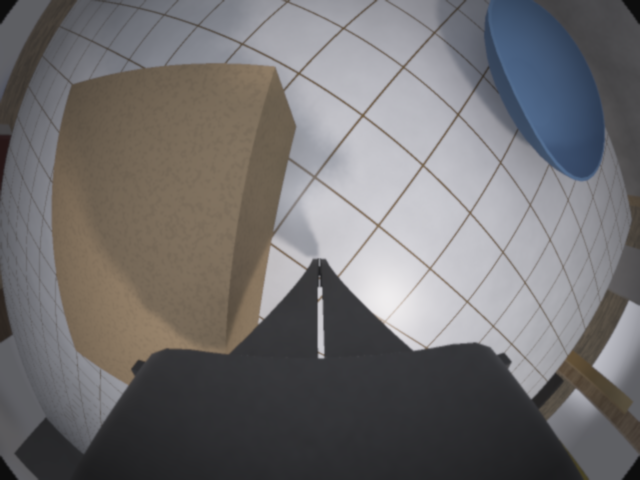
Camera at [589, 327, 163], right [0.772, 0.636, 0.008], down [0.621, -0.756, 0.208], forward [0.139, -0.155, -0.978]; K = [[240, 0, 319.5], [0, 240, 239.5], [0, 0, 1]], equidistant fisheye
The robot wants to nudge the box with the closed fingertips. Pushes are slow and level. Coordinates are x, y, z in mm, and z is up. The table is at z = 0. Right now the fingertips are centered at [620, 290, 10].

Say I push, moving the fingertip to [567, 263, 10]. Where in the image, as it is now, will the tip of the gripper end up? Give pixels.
[233, 244]

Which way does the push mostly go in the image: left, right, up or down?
left

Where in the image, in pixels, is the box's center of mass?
[159, 242]

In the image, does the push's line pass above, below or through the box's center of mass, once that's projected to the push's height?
Through it

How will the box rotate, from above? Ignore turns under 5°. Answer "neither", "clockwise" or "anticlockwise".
neither

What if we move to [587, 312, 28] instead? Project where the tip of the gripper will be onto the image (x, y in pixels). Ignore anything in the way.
[299, 208]

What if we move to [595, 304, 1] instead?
[303, 222]
